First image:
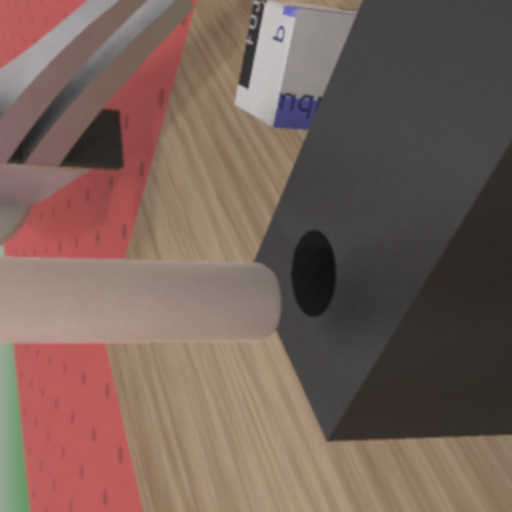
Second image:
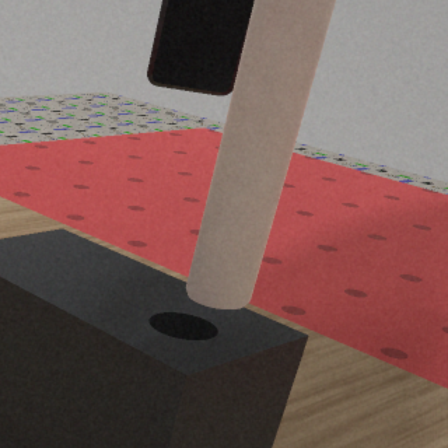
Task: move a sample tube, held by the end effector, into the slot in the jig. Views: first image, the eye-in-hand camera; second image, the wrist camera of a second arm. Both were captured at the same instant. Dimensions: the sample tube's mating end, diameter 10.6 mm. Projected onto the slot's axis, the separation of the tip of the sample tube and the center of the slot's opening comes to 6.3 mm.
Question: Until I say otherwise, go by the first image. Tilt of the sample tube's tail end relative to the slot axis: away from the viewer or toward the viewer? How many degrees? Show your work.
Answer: Leading end at (264, 302)
30 mm back along its center line: (44, 300)
If it were straight, that would be at (44, 299)
The difference has a component of 0.0 px toward the viewer
At about 1.43 px/mm, that's 0.0 / 1.43 = 0.0 mm
Its tail end leans asin(0.0 / 30) = 0° that way
Answer: 0 degrees
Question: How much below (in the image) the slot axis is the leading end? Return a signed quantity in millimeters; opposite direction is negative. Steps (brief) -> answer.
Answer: Leading end at (264, 302), slot at (312, 273)
Gap along the axis ≈ 6.3 mm
Pushed straight in, it lands at (306, 303)
Its miss has a component of 29.8 px toward the bottom of the picture
Scale that way ≈ 7.37 px/mm
Offset = 29.8 / 7.37 = 4.0 mm
Answer: 4.0
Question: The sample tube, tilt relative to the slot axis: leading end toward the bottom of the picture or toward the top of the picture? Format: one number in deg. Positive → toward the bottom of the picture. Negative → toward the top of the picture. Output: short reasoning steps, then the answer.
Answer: Leading end at (264, 302)
30 mm back along its center line: (44, 300)
If it were straight, that would be at (44, 299)
The difference has a component of 1.0 px toward the bottom of the picture
At about 8.04 px/mm, that's 1.0 / 8.04 = 0.1 mm
Its tail end leans asin(0.1 / 30) = 0° that way
Answer: 0
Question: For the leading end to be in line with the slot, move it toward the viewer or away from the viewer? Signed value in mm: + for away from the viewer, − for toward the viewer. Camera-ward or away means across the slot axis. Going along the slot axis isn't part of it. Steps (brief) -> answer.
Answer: The first image: leading end at (264, 302), slot at (312, 273)
The second image: leading end at (216, 298), slot at (183, 325)
Let g be the gap along the axis, d the offset away from the first image's camera, and s the offset downward in the first image
s ≈ 4.0 mm
In the first image it looks 6.2 mm out along the axis: 0.87 g + 0.5 d - 0.01 s = 6.2
In the second image it looks 5.4 mm out along the axis: 0.93 g - 0.37 d + 0.05 s = 5.4
Solving: g = 6.2 mm, d = 1.6 mm
Answer: -1.6
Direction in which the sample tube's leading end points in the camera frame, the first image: [0.97, 0.03, 0.25]
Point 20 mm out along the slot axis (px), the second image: (210, 210)
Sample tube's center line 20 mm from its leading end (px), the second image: (248, 175)
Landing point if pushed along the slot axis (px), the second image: (207, 332)
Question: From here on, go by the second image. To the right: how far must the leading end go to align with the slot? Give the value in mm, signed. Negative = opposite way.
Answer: -4.2
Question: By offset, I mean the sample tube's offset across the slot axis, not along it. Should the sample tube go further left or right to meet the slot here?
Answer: left
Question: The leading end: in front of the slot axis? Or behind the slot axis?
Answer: In front
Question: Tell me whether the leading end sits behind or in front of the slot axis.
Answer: In front
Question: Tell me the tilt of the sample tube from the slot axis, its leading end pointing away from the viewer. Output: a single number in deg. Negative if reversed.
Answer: 0
